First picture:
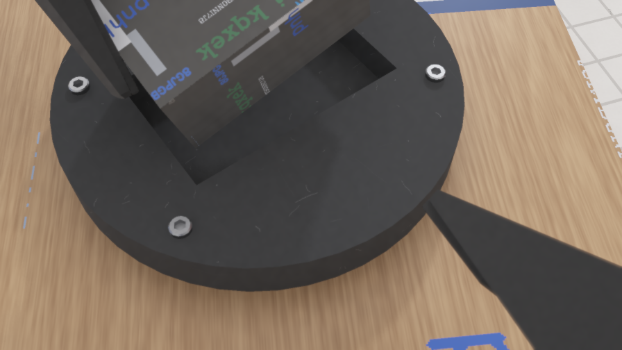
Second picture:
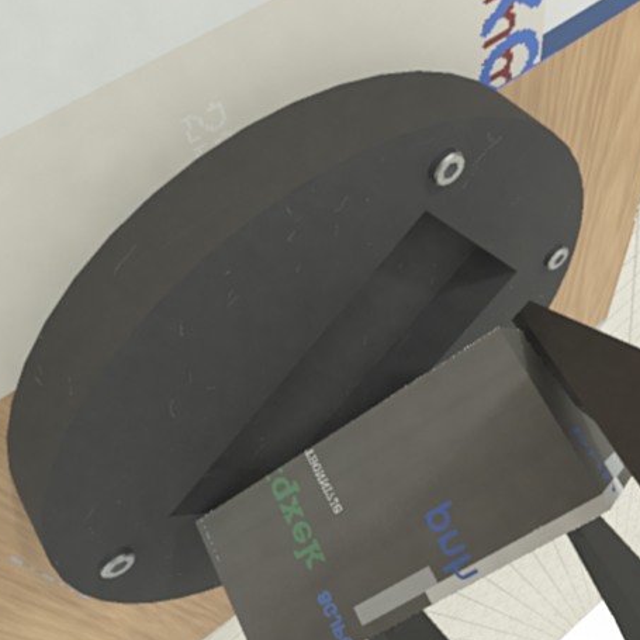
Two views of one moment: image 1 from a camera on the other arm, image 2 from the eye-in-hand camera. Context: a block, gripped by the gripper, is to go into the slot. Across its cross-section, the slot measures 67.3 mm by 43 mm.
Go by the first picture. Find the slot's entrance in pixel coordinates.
(258, 75)
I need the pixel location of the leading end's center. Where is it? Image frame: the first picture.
(246, 37)
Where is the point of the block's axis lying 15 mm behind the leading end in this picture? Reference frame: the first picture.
(234, 8)
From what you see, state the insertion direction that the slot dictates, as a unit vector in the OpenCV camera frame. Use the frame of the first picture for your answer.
[0.00, 0.56, 0.83]
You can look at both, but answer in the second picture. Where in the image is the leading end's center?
(381, 422)
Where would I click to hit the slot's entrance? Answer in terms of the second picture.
(359, 382)
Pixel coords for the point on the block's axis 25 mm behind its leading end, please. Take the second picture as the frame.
(455, 559)
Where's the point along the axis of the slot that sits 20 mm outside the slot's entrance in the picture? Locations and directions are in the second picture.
(427, 463)
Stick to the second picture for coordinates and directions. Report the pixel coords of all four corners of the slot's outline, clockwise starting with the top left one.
(425, 209), (517, 271), (311, 504), (168, 516)
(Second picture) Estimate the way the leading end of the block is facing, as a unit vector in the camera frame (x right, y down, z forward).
[-0.48, -0.83, 0.30]
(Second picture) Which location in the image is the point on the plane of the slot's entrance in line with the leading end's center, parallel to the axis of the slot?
(345, 379)
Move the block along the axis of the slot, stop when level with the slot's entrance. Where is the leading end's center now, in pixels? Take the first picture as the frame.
(249, 64)
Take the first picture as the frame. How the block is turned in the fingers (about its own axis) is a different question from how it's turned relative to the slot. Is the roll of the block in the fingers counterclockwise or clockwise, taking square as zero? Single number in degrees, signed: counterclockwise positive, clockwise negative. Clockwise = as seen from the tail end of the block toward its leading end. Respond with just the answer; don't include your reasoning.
1
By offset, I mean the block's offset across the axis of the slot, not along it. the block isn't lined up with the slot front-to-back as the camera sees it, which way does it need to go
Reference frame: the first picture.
forward, toward the camera
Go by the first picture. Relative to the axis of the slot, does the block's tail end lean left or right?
left
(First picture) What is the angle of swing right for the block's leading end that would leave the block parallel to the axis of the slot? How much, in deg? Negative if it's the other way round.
-9
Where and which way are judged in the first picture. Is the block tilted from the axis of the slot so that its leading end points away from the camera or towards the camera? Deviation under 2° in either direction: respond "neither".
away
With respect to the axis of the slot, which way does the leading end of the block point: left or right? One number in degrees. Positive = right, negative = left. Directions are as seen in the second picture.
12
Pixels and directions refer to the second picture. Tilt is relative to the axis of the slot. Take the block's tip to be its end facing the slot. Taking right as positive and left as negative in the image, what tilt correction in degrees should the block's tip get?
-12°
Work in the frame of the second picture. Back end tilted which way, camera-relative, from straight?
Away from the camera.
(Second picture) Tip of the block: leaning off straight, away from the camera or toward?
Toward
